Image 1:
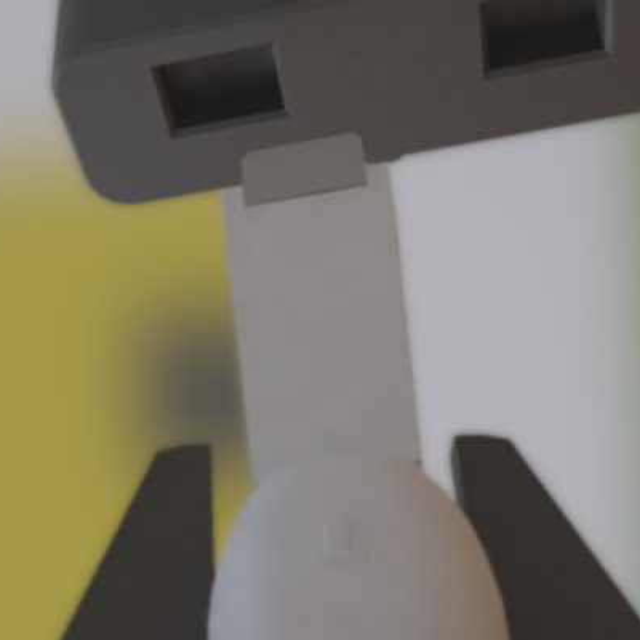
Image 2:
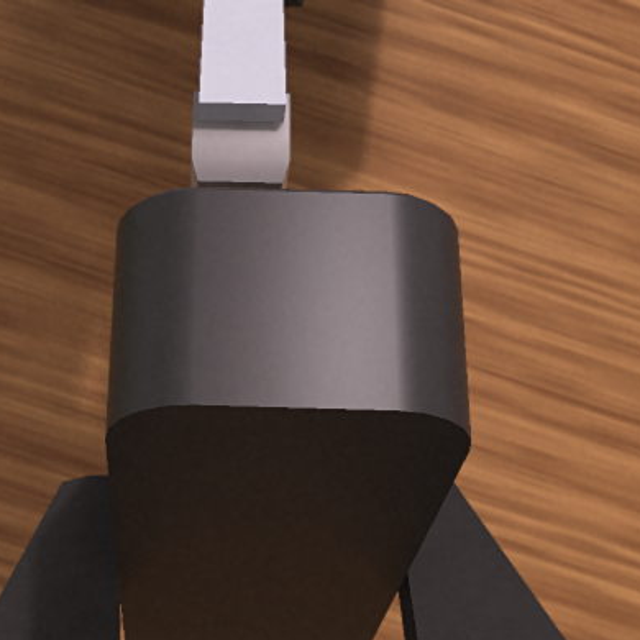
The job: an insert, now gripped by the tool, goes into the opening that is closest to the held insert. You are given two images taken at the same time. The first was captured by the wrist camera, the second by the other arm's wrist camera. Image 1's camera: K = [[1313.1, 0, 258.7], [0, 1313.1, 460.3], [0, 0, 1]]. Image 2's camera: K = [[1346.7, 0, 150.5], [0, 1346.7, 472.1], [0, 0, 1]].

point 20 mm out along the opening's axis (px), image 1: (228, 208)
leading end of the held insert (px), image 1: (306, 169)
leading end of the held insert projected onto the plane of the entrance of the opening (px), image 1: (296, 80)
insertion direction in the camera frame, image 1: [-0.05, -0.78, 0.63]
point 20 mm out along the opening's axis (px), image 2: (238, 115)
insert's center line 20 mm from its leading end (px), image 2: (239, 36)
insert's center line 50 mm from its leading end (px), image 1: (348, 562)
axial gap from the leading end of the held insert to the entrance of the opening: 16 mm
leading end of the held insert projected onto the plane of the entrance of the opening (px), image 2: (234, 377)
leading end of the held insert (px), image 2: (236, 218)
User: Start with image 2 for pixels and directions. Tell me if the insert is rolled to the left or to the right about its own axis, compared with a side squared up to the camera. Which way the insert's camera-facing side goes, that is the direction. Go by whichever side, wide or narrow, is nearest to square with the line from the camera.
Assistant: right
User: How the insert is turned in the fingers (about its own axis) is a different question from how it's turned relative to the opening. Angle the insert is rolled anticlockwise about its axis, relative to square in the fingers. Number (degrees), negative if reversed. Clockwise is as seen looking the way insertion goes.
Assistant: 11
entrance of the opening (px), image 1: (222, 92)
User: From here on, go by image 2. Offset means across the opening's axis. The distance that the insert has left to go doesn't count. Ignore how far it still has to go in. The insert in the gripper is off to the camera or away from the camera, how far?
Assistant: Away from the camera, 8 mm.
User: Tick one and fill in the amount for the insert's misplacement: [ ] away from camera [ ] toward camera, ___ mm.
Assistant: Away from camera, 8 mm
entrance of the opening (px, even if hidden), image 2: (235, 326)
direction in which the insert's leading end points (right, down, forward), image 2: [-0.04, 0.92, -0.39]
